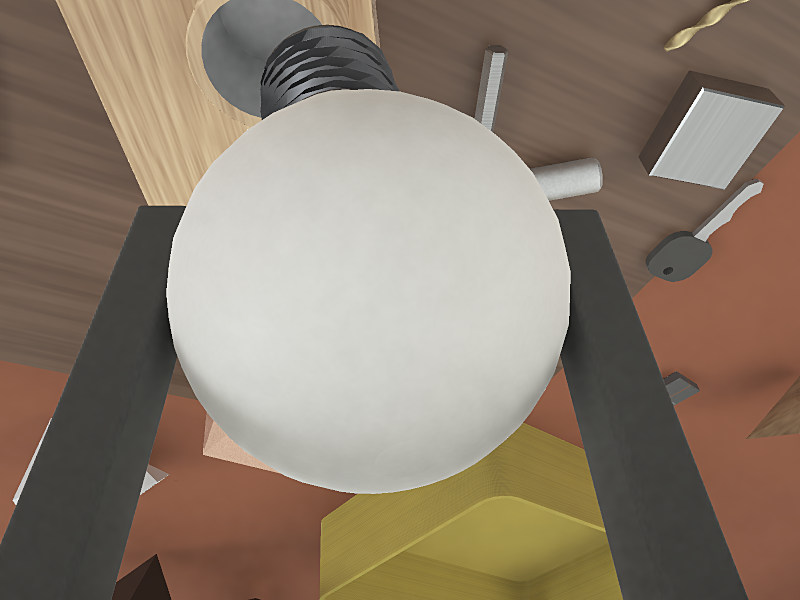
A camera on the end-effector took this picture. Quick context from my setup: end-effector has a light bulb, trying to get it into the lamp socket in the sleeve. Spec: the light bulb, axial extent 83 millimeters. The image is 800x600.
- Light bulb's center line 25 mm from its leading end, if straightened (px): (324, 160)
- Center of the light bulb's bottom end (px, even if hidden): (326, 87)
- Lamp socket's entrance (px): (269, 60)
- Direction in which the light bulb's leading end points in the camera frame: [-0.18, -0.70, 0.69]
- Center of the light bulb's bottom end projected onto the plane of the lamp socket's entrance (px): (327, 59)
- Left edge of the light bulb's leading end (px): (264, 81)
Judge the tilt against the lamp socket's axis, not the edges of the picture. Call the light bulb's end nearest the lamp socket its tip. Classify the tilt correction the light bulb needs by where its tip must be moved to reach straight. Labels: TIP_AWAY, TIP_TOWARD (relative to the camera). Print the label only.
TIP_TOWARD
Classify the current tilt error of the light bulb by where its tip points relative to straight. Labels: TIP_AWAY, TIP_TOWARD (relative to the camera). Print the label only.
TIP_AWAY
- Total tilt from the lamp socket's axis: 6.9 deg
